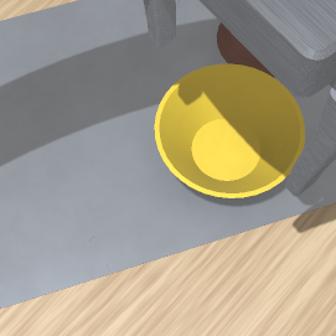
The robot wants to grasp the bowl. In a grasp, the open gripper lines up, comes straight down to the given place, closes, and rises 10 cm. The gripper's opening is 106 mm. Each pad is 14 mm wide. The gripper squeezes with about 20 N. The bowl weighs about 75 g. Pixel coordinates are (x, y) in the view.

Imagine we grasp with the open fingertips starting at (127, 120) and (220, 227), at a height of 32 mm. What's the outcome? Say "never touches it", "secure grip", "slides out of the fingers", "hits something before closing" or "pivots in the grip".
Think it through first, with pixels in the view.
Way in: clear.
The fingers overlap it by 7 mm from their tips.
They meet a corner or a slope.
That's too steep for friction to hold.
Answer: slides out of the fingers
